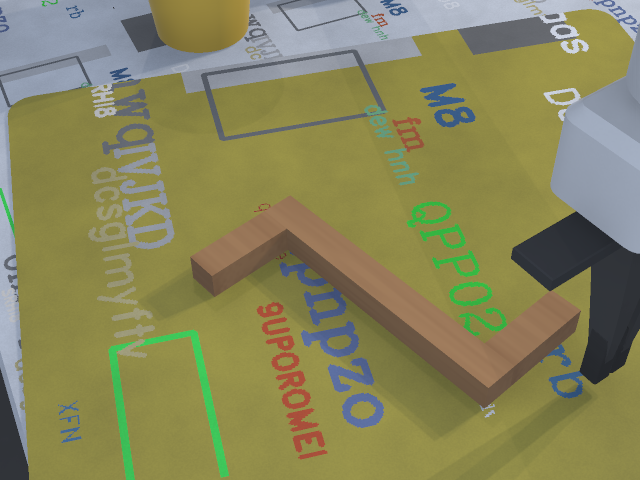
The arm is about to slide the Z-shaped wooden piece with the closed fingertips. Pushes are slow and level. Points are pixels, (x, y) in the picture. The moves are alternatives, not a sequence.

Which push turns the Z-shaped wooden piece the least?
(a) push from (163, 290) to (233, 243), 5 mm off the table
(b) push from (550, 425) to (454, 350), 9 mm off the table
(b)

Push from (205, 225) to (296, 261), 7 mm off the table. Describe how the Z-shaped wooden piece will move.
It slides along with almost no turn.

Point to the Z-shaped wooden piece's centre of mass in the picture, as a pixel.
(379, 293)
